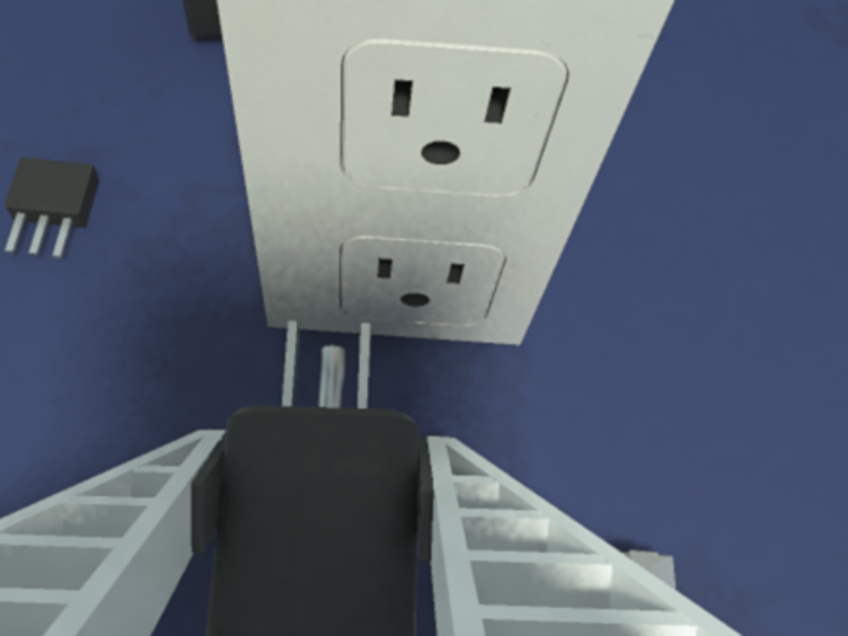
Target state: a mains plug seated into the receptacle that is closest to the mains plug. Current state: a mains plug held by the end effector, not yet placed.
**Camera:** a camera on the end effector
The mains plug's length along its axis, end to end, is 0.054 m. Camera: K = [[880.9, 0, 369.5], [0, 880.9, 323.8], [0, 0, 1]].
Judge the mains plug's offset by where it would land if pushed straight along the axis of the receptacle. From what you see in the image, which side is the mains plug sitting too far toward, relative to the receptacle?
The left
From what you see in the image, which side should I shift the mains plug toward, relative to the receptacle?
The right
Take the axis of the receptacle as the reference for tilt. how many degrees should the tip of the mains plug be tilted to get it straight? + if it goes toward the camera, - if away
-5°
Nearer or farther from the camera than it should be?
farther
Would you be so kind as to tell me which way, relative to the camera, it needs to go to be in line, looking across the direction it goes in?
Toward the camera
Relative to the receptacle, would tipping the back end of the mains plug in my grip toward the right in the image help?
No
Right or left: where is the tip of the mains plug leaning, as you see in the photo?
left
